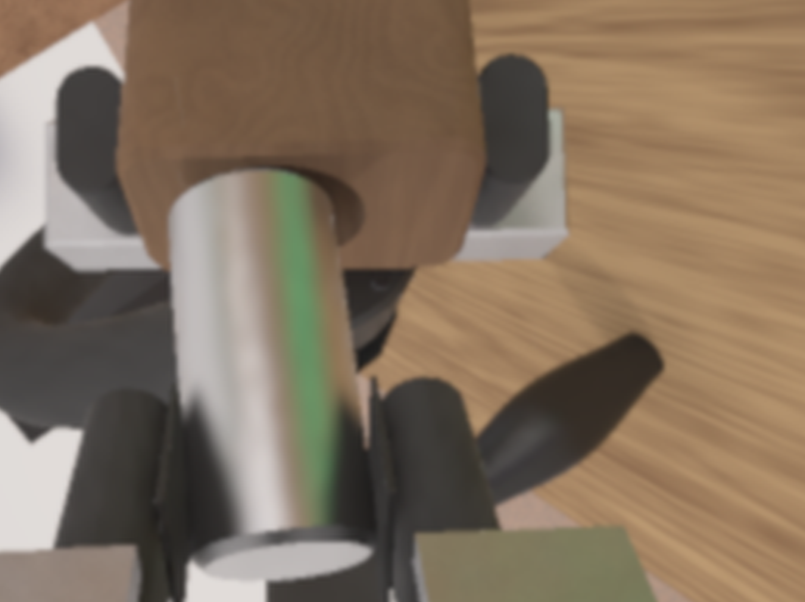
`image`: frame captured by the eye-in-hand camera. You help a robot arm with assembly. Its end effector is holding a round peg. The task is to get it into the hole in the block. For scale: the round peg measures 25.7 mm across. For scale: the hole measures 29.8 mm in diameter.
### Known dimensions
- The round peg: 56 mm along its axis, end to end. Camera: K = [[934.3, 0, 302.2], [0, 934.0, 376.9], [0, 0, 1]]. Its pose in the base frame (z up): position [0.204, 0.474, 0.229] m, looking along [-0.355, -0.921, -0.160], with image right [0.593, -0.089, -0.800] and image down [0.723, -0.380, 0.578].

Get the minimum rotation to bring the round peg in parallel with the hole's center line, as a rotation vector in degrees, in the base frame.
[0, -6, 0]
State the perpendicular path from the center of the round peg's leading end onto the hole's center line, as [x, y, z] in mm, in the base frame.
[1.9, -8.8, -2.7]
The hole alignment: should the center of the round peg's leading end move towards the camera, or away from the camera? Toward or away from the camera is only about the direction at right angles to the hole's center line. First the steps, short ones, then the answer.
Tip at (249, 211), hole at (277, 217)
Gap along the axis ≈ 4.1 mm
Pushed straight in, it lands at (250, 189)
Its miss has a component of 28.1 px towards the camera
Scale that way ≈ 3.4 px/mm
Offset = 28.1 / 3.4 = 8.3 mm
Final answer: Away
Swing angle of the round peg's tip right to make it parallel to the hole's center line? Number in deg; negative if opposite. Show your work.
Tip at (249, 211)
50 mm back along its center line: (283, 521)
If it were straight, that would be at (246, 524)
The difference has a component of 36.8 px right
At about 7.33 px/mm, that's 36.8 / 7.33 = 5.0 mm
Its back end leans asin(5.0 / 50) = 6° that way, so its tip points left
Final answer: 6
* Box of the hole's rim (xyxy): [187, 165, 365, 261]
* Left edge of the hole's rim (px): (187, 216)
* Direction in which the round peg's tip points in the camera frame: [-0.11, -0.92, 0.38]
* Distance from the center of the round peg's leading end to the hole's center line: 9.4 mm
